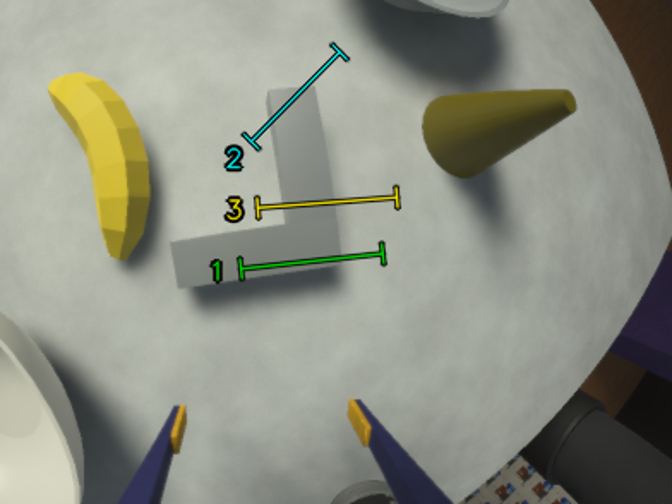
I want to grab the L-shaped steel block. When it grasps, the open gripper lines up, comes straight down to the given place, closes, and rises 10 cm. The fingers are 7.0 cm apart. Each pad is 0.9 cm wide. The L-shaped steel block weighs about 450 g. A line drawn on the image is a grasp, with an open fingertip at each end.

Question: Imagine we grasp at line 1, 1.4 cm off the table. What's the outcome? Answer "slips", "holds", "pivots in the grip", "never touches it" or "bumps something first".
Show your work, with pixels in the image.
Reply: Open fingertips: [241, 268] and [382, 253]
Way in: a finger hits the L-shaped steel block at [238, 279].
Answer: bumps something first
